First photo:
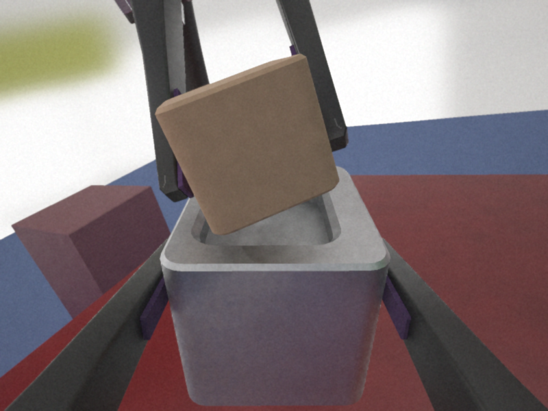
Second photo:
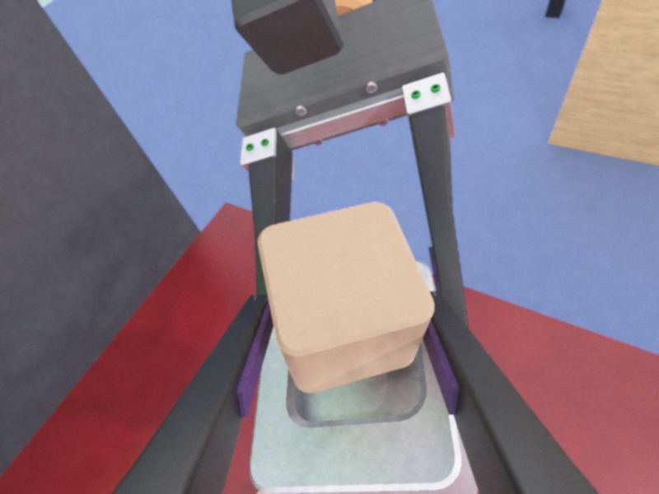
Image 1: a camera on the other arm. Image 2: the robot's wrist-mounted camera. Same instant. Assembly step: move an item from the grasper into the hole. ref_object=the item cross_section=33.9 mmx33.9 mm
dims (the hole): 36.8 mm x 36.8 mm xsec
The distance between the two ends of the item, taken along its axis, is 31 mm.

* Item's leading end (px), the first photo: [266, 191]
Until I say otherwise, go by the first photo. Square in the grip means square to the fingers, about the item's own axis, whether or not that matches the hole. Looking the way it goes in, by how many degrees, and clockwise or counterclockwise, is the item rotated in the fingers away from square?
It's rotated 15° counterclockwise away from square.
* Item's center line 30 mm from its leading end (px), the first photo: [225, 84]
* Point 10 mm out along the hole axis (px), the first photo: [266, 176]
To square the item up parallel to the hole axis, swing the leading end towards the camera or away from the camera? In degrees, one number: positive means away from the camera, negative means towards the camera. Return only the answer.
3
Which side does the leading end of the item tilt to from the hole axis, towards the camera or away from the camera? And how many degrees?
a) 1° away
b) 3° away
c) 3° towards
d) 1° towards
c
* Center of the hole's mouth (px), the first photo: [267, 206]
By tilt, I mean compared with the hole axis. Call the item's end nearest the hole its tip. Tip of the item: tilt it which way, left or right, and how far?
18° to the left
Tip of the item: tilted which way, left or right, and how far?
18° to the right
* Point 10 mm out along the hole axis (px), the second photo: [340, 337]
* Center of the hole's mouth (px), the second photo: [351, 350]
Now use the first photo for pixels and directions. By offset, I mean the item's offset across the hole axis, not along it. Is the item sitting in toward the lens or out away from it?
in
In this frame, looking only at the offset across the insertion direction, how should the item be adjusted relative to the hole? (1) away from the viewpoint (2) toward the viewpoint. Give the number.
1
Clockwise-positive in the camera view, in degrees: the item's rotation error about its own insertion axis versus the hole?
-15°
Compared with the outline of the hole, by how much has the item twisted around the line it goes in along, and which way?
Anticlockwise, 15°.
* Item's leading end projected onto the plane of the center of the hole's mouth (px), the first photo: [266, 215]
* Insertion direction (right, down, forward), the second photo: [0.36, 0.56, 0.75]
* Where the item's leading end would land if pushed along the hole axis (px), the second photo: [351, 333]
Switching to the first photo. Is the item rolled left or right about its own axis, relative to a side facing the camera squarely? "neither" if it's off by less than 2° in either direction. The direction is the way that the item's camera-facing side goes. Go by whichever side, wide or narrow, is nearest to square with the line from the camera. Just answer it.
Right
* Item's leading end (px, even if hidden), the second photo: [342, 322]
